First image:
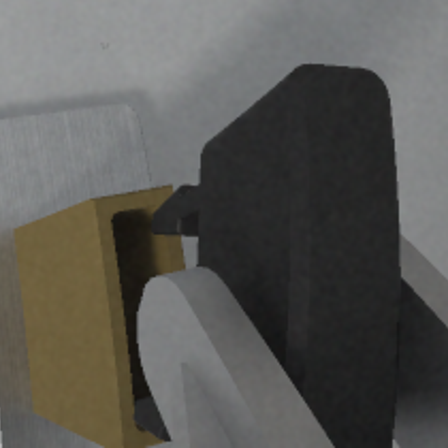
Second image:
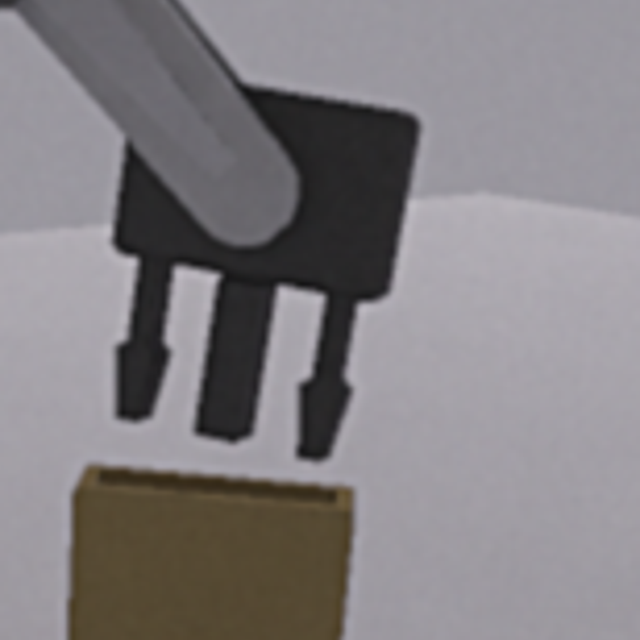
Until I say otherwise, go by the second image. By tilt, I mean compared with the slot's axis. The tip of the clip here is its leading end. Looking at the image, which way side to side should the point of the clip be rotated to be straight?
Right
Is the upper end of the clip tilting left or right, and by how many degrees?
Right, 5 degrees
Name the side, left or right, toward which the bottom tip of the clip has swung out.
left
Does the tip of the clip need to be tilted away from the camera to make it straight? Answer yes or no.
yes
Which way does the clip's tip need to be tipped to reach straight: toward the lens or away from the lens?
Away from the lens, by 5°.
